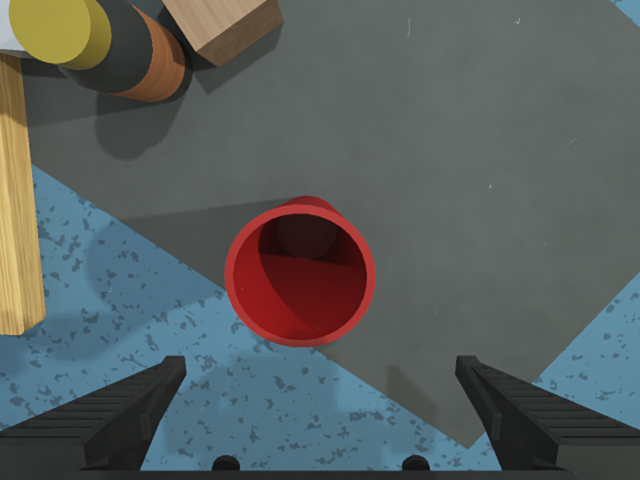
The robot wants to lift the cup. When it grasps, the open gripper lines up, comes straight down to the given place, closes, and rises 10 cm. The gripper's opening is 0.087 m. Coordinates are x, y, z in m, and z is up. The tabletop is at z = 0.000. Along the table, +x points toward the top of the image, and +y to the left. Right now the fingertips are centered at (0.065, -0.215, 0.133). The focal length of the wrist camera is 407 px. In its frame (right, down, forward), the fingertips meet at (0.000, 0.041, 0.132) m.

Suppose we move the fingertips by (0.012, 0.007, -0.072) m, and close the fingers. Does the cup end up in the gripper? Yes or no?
Yes

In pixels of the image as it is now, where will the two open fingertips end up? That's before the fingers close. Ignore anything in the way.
(217, 263) and (395, 263)

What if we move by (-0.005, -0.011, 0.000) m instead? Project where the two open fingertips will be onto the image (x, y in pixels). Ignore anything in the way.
(220, 379) and (486, 379)

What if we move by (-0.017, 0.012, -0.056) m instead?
(202, 332) and (389, 332)
